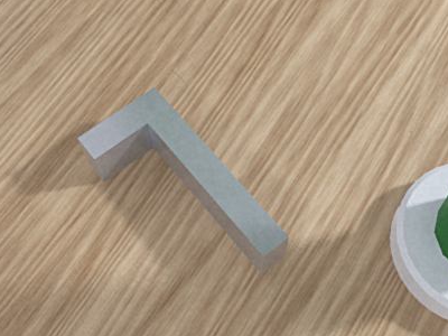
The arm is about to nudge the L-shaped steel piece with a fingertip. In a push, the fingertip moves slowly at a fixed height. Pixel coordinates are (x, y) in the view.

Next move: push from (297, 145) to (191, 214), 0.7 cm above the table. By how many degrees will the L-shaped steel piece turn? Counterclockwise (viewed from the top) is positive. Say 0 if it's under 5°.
-35
